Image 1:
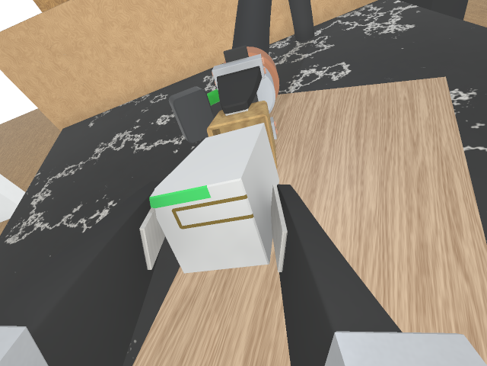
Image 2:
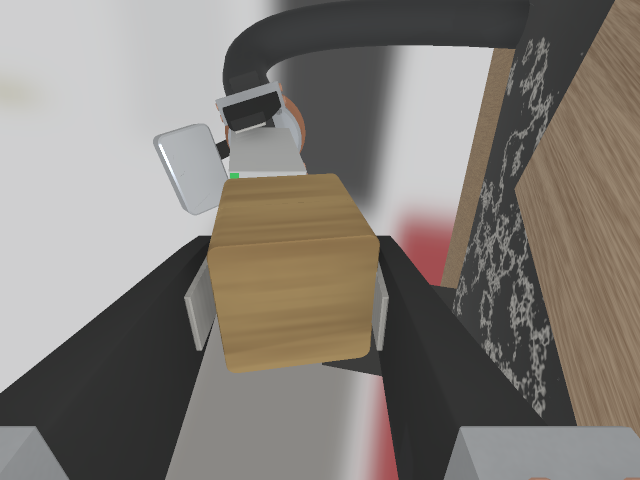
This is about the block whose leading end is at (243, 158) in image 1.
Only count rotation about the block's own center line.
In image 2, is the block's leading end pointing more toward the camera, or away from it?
Toward
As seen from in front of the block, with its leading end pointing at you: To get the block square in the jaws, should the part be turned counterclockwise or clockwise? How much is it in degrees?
18° counterclockwise
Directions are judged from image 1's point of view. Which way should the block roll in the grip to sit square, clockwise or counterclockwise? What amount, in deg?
18° clockwise
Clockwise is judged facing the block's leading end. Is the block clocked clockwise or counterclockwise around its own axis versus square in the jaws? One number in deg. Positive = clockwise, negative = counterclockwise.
+18
